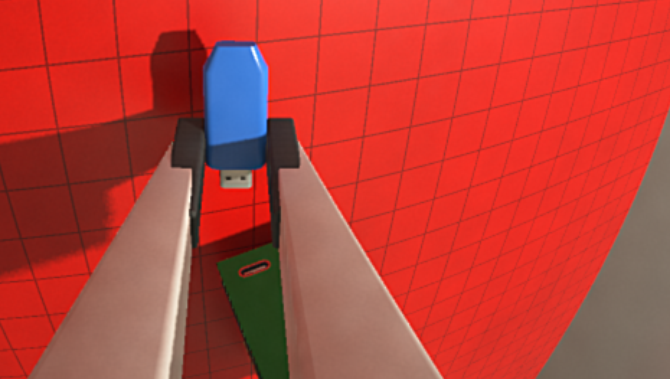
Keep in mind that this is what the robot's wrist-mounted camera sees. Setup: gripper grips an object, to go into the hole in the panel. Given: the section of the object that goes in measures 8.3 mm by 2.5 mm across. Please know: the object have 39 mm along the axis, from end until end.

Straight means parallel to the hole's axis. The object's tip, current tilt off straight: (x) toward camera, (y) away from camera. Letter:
x

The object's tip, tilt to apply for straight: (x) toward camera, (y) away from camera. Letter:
y

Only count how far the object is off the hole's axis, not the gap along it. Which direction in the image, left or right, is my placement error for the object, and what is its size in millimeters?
Right, 1.5 mm

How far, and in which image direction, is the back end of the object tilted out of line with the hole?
12° to the right

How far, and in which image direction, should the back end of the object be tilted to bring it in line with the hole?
12° to the left

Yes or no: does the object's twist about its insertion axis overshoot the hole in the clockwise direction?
Yes

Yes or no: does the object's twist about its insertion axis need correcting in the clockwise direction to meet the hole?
No
